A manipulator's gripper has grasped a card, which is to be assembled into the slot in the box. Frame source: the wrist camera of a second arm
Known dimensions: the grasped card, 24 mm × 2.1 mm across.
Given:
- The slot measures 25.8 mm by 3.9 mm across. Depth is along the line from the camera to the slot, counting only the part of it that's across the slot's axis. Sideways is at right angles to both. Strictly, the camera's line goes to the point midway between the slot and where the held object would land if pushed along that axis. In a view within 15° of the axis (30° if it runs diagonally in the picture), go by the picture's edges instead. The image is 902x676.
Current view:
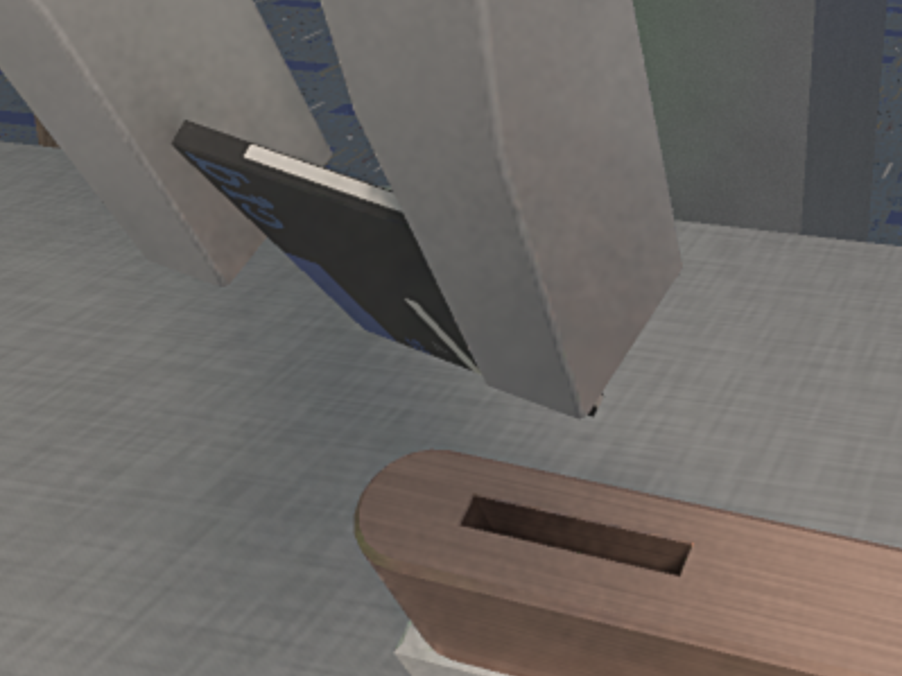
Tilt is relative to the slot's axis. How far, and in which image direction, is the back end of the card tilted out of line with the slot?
9.0° to the left

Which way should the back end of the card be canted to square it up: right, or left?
It should be canted right.

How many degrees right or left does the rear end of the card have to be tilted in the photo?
9.0° right.

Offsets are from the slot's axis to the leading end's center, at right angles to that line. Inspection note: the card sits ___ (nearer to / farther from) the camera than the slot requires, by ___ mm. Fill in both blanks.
Nearer to, 4 mm

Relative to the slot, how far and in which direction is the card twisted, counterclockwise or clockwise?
It's twisted 9.0° clockwise.

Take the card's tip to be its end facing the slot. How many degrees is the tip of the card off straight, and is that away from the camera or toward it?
9.4°, away from the camera

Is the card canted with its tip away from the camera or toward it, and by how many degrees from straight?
Tip away from the camera, 9.4°
